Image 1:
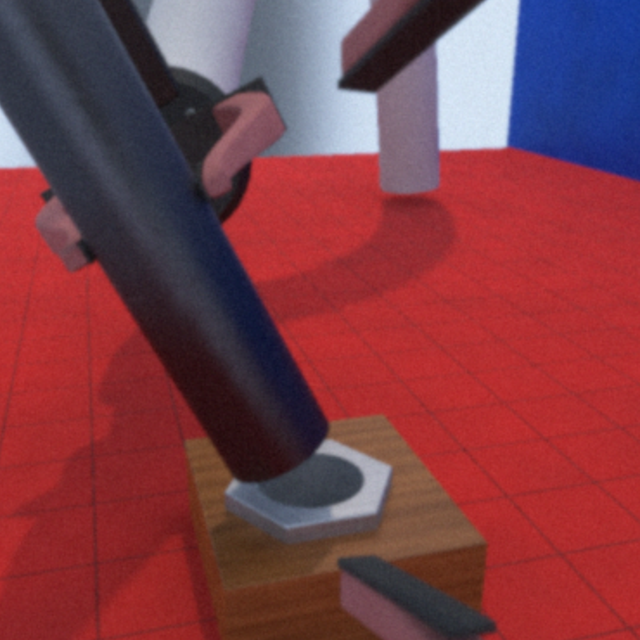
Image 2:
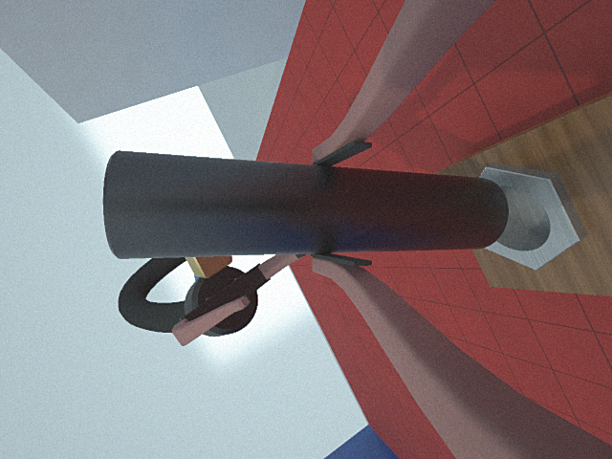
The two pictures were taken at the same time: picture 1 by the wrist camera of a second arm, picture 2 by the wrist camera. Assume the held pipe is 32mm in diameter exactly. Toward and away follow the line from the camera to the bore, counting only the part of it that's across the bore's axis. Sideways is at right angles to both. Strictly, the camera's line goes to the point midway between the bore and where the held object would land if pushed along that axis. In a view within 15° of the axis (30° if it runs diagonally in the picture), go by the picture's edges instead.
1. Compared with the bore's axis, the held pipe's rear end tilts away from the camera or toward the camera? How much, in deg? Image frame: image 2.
toward, 12.7 degrees
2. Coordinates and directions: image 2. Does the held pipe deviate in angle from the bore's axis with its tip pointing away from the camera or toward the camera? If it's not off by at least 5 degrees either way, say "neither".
away
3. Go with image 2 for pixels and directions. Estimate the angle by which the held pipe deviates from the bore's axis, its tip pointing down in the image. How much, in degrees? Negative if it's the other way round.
22.6
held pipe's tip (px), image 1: [279, 446]
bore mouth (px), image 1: [310, 478]
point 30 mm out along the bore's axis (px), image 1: [310, 388]
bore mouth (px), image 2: [510, 219]
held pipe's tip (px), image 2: [474, 213]
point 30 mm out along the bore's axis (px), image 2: [463, 249]
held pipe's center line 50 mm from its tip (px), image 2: [378, 211]
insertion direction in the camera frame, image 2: [0.86, -0.43, 0.28]
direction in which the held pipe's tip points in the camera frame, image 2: [0.94, 0.00, 0.34]
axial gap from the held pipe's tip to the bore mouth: 14 mm
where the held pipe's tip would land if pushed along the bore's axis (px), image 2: [495, 200]
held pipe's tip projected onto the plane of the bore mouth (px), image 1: [281, 488]
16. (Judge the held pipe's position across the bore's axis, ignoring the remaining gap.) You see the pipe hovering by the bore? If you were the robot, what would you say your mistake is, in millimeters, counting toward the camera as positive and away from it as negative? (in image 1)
+5 mm
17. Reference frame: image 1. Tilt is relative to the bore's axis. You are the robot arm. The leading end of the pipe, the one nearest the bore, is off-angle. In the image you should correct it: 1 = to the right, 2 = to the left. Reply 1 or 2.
2
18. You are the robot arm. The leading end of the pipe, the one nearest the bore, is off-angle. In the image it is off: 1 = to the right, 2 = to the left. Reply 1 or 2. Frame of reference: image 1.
1
